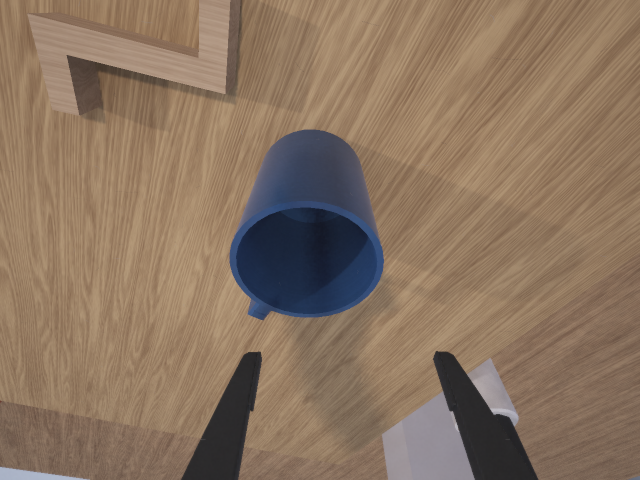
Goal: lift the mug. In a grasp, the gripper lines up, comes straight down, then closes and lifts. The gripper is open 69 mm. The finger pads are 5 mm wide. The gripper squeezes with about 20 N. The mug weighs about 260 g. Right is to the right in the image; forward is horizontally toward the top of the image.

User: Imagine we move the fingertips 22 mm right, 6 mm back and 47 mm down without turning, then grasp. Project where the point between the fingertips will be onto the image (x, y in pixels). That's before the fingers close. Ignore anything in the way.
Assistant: [382, 283]

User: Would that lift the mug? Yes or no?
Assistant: No

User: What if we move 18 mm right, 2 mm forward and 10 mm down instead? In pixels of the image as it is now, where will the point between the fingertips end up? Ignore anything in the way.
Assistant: [387, 331]

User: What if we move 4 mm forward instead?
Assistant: [348, 349]
